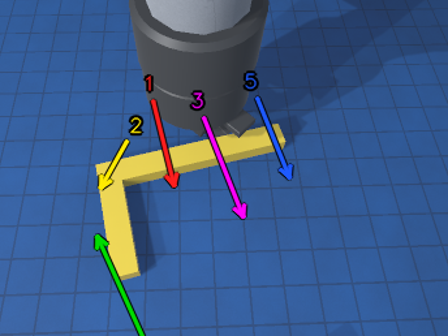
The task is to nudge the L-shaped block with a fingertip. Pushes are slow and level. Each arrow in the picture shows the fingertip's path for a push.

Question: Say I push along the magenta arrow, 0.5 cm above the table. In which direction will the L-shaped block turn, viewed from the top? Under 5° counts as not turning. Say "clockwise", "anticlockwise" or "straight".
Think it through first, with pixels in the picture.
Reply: The push goes from (203, 117) to (243, 216).
In the picture, it goes mostly down.
The center of mass is at (170, 177).
The push's line passes right of the center of mass.
Pushing down, right of the center of mass, turns it clockwise.
Answer: clockwise
